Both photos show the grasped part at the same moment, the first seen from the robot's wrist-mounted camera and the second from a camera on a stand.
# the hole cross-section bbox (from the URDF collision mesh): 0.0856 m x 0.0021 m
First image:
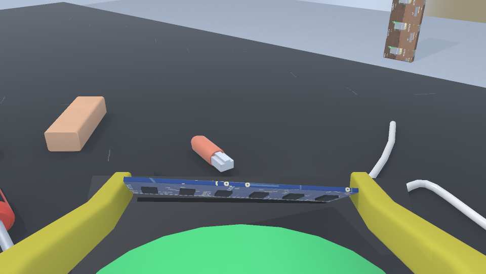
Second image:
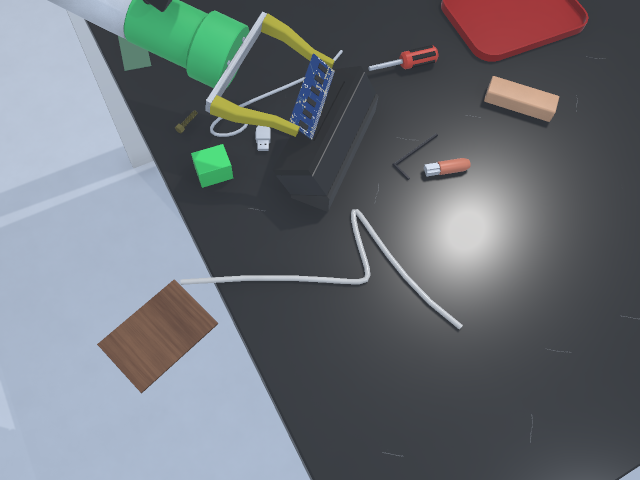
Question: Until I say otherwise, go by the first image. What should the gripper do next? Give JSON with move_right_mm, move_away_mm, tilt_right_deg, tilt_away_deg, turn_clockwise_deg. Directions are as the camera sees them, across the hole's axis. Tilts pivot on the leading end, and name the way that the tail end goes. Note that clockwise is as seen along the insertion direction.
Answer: {"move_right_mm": -1.1, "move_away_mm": 1.9, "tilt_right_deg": -9, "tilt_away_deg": 16, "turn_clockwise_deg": 1}
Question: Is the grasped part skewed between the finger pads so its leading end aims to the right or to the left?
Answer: Left
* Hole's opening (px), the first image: (231, 200)
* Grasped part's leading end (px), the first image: (234, 195)
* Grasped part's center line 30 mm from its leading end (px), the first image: (246, 185)
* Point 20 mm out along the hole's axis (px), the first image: (230, 182)
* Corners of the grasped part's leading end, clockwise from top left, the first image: (137, 189), (324, 198), (324, 201), (137, 193)
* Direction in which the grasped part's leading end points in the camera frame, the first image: [-0.17, 0.26, 0.95]
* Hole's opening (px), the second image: (329, 110)
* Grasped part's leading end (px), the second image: (323, 104)
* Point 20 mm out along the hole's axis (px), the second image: (320, 96)
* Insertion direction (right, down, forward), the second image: [0.46, 0.57, 0.68]
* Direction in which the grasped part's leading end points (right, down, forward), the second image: [0.70, 0.42, 0.57]
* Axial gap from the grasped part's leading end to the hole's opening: 9.6 mm
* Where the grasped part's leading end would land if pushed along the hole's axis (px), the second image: (327, 111)
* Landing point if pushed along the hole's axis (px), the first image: (234, 204)
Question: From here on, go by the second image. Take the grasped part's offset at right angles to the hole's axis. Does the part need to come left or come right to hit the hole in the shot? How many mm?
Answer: Right, 2.2 mm
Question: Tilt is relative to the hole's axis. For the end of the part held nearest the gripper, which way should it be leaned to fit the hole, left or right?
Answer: right
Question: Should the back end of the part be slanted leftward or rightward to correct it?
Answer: It should be slanted rightward.
